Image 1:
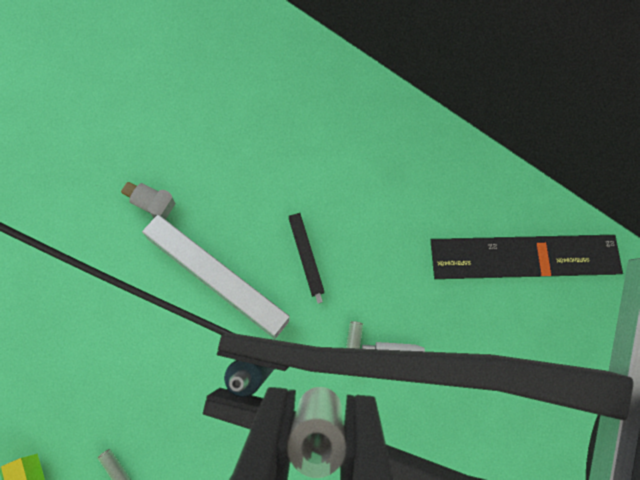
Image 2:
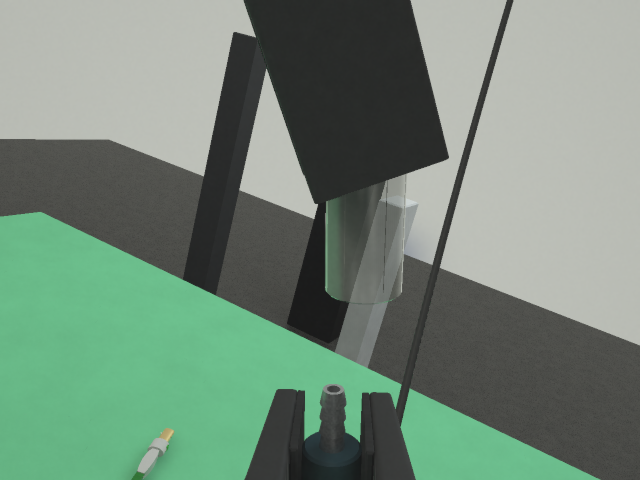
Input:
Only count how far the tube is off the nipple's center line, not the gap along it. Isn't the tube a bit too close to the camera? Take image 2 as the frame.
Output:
Yes

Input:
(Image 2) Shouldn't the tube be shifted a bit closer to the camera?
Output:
No

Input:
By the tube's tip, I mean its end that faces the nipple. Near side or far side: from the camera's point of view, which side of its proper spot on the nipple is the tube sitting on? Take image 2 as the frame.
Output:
Near side

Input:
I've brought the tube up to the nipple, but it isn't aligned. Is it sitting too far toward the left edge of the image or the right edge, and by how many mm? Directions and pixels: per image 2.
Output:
The right edge, 4 mm

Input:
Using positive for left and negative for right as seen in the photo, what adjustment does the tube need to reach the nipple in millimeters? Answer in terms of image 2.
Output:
+4 mm
